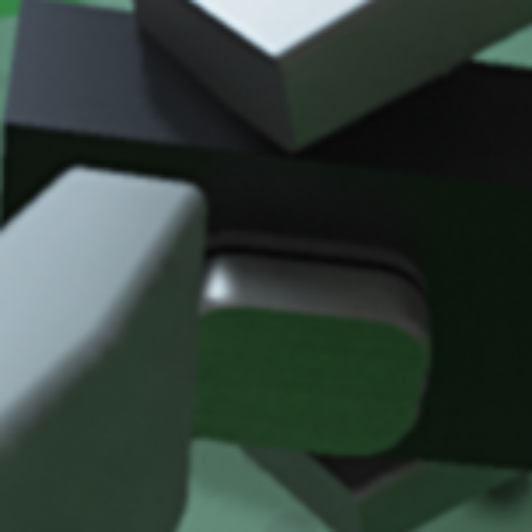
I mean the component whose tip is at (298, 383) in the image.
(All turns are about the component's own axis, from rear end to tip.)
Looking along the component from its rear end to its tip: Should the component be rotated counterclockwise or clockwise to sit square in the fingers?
clockwise
